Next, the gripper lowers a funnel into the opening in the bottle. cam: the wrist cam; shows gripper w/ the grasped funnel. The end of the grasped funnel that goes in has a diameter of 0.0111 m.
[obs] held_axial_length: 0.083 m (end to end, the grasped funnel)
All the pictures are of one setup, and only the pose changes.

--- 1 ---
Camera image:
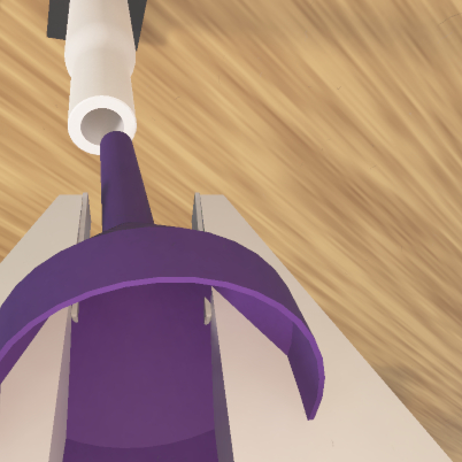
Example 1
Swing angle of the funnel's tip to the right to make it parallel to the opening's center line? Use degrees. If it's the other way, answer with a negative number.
2
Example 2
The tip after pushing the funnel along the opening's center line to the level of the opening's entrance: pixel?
(115, 134)
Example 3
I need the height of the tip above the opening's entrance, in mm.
6 mm

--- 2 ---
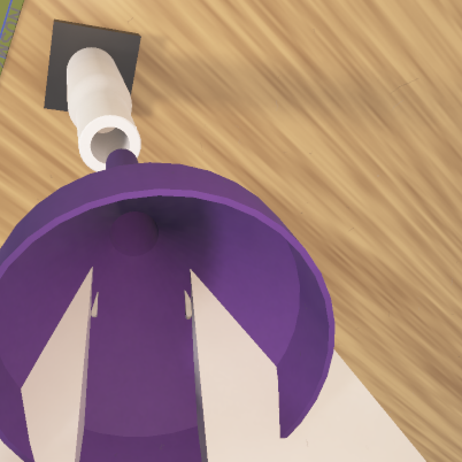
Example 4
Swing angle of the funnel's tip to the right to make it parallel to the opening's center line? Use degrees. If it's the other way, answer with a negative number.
-2
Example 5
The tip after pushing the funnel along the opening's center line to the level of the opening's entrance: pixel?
(116, 143)
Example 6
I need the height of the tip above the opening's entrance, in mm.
17 mm
